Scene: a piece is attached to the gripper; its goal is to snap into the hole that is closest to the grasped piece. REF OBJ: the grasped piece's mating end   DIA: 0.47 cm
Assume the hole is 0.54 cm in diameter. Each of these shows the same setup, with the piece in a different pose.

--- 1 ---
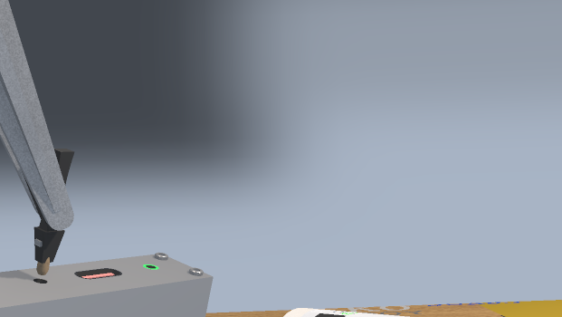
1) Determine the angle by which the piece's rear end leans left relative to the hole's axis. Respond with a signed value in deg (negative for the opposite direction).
0
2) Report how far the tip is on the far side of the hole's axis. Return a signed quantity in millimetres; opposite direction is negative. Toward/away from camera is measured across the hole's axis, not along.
0
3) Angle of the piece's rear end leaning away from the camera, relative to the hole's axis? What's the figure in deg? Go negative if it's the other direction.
0
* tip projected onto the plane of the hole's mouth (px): [40, 281]

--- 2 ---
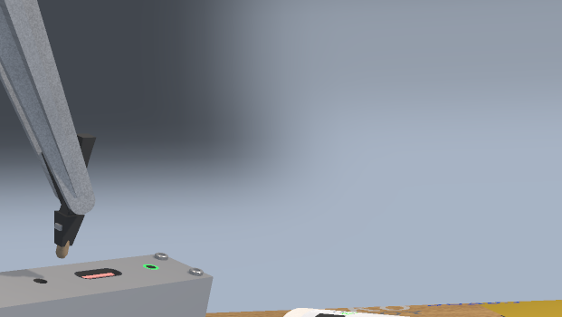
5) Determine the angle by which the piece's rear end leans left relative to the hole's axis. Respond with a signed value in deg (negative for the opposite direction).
-1
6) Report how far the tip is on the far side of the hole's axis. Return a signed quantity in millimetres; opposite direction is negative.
2
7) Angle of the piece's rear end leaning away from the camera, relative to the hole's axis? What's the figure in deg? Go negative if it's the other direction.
-3
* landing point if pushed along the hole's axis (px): [56, 281]

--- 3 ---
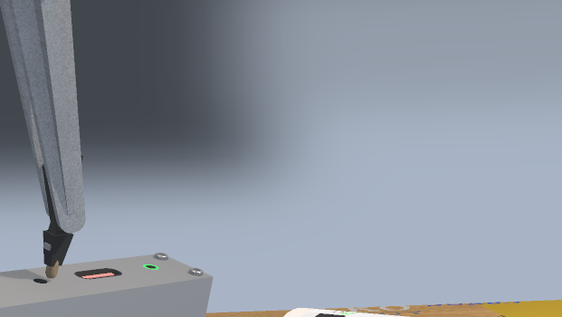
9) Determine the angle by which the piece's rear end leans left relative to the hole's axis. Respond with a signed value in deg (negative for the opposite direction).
0
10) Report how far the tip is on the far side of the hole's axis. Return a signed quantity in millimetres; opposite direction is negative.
1
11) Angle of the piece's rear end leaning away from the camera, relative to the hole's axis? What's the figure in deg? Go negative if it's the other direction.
0
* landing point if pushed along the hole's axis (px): [49, 281]

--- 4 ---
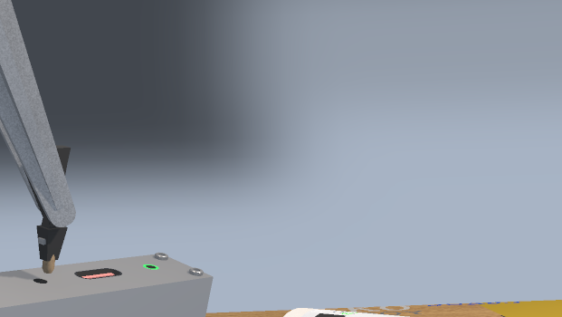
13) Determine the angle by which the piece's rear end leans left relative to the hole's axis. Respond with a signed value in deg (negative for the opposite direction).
4
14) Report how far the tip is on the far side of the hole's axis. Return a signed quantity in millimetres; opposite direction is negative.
0
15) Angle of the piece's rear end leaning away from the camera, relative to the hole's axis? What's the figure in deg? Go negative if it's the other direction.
2
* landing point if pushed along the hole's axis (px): [46, 281]

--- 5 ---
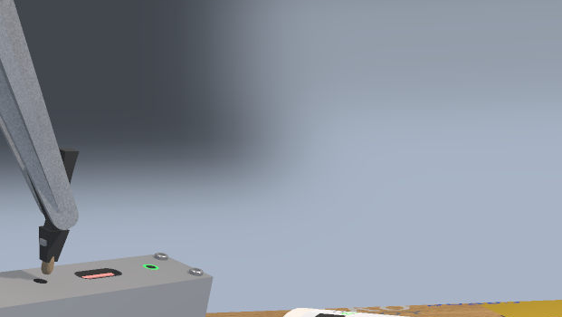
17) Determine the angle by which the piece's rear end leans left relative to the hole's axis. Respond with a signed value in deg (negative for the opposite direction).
0
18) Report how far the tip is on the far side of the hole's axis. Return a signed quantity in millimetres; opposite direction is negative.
0
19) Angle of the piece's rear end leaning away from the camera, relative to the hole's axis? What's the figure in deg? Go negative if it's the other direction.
0
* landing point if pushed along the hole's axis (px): [44, 281]

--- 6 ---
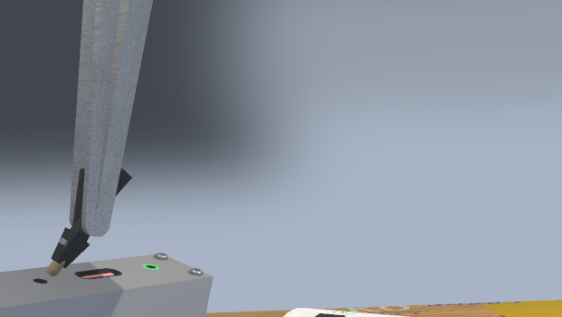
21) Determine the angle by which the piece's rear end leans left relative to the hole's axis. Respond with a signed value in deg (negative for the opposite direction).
-26
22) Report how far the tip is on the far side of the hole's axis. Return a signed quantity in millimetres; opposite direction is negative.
1
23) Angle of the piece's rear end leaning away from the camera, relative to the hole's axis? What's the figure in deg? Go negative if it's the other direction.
20
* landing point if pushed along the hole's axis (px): [48, 281]

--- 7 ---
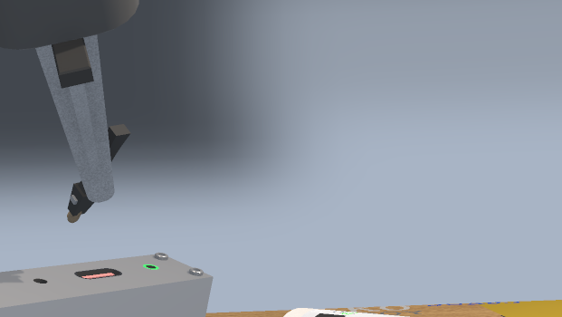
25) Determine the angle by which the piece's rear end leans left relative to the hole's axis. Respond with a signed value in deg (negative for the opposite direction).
-13
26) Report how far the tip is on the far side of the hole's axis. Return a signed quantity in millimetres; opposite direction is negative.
1
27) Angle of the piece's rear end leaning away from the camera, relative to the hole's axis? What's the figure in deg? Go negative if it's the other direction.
-29
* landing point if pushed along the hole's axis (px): [59, 283]

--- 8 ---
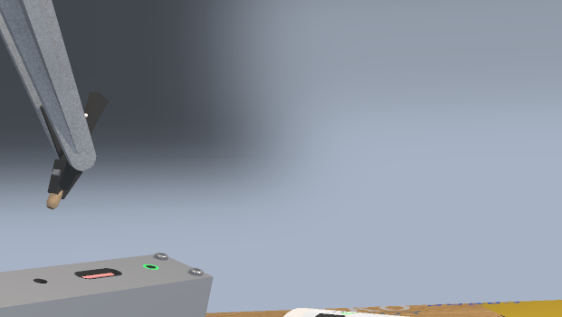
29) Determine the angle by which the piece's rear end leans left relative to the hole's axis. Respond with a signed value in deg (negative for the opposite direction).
-13
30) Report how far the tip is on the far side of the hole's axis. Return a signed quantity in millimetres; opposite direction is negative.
-2
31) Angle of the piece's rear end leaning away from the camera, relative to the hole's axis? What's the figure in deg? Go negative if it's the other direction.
28
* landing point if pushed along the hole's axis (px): [37, 282]
